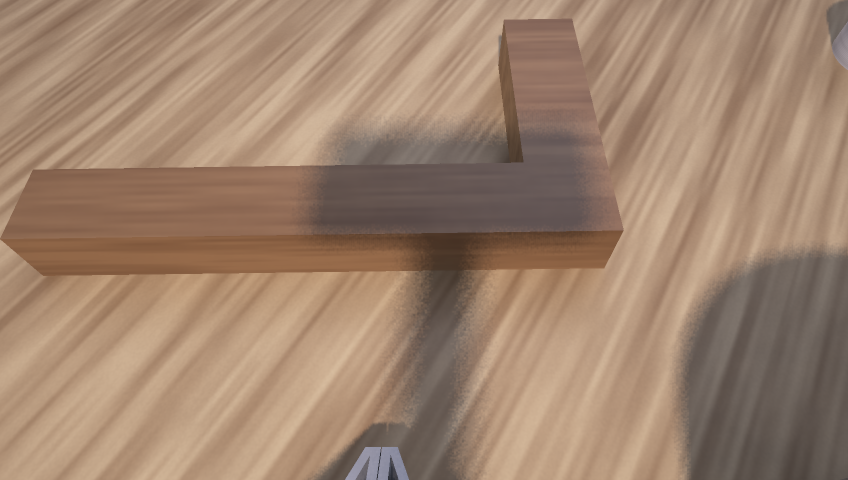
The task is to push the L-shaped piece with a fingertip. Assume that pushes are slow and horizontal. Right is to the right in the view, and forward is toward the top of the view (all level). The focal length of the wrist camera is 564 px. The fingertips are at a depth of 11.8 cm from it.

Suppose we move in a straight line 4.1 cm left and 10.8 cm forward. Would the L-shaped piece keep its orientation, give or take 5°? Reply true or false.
false

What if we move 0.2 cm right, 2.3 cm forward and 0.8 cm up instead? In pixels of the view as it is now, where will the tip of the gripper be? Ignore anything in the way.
(391, 349)
